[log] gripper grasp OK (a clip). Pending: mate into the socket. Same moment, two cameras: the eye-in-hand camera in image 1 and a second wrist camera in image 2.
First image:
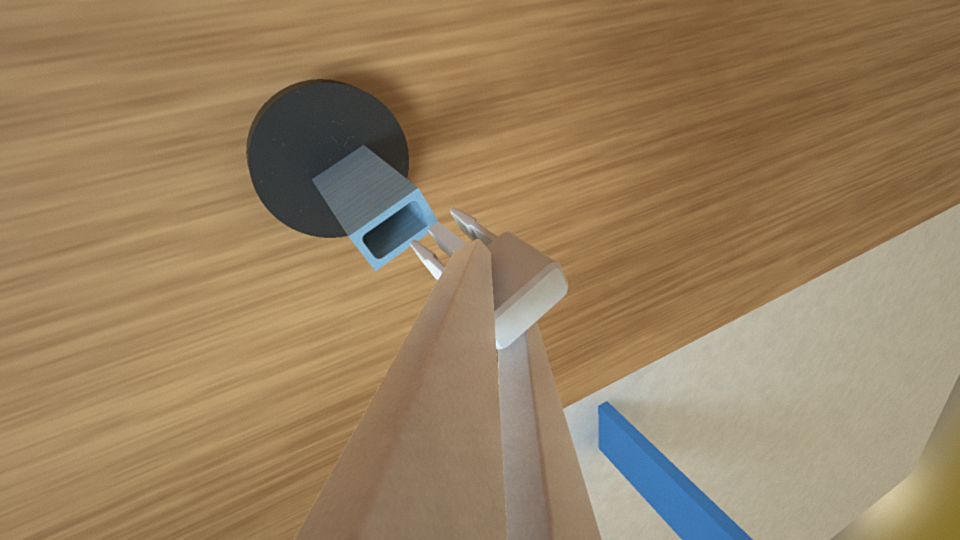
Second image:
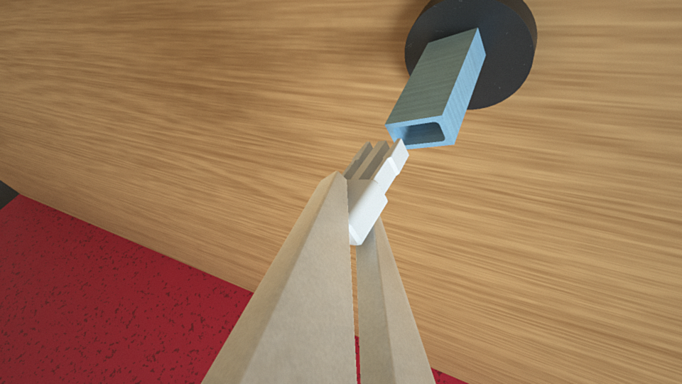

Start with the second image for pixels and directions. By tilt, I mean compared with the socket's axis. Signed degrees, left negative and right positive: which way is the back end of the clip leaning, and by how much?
-6°
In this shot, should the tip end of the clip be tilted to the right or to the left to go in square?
It should be tilted to the left.
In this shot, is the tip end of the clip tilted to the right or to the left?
It's tilted to the right.
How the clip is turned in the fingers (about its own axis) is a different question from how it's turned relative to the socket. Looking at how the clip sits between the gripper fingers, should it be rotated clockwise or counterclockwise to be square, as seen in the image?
Counterclockwise
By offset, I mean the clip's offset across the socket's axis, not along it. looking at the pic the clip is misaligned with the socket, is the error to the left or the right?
to the left
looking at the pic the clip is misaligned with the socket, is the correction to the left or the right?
to the right
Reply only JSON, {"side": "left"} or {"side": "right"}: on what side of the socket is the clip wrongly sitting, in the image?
{"side": "left"}
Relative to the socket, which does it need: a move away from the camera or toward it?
toward
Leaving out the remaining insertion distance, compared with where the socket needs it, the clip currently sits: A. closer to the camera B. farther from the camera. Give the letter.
B
